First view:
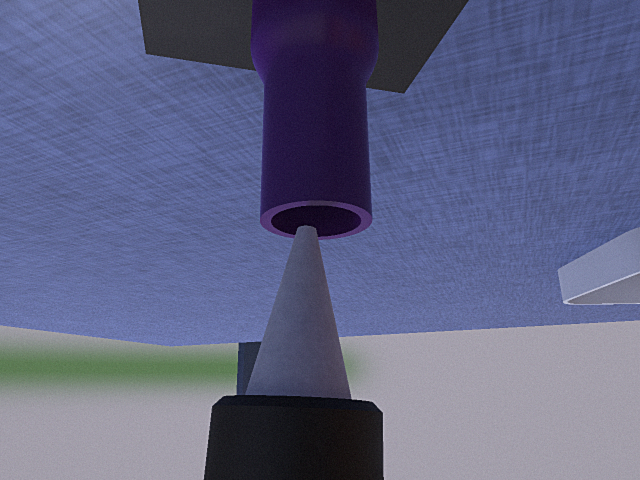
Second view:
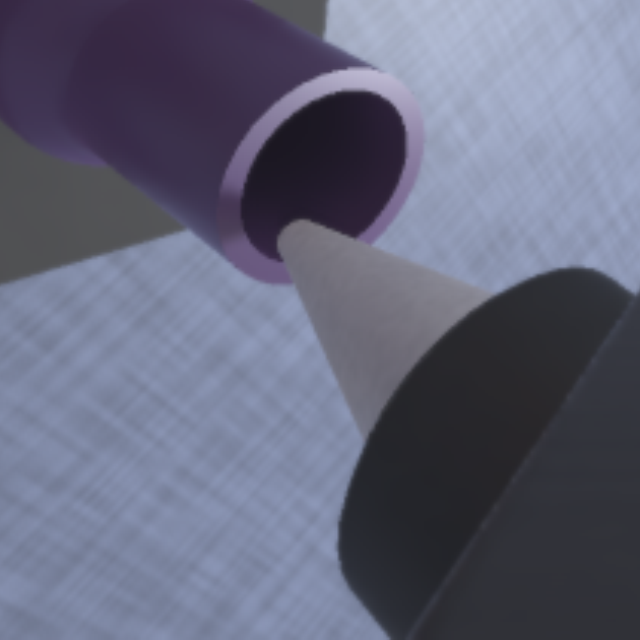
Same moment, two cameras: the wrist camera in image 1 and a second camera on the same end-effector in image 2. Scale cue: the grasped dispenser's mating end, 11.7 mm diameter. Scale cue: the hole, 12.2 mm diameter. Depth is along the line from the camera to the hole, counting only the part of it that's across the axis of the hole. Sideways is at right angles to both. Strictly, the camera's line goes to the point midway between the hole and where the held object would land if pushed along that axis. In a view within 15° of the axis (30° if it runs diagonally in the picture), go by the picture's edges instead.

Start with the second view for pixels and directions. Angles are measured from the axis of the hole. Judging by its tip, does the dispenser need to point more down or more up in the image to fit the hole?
down
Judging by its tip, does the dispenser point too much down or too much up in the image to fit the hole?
up
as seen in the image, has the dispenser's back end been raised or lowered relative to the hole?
it's been lowered.
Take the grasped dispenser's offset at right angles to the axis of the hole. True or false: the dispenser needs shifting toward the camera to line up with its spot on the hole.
False
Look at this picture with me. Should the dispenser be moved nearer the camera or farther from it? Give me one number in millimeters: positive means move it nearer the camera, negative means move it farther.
-1.2 mm
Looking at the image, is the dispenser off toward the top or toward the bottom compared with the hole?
It's off toward the bottom of the image.
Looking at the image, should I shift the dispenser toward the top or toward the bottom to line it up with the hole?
Shift it toward the top of the image.
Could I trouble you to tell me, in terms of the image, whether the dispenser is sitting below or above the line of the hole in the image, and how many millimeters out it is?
Below, 4.1 mm
